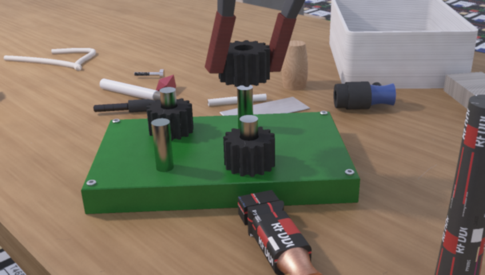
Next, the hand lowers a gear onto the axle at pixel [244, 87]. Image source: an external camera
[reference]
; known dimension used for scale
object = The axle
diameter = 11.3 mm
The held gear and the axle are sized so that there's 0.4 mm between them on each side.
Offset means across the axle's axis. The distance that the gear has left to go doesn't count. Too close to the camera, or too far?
Too close.
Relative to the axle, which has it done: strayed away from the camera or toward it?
toward
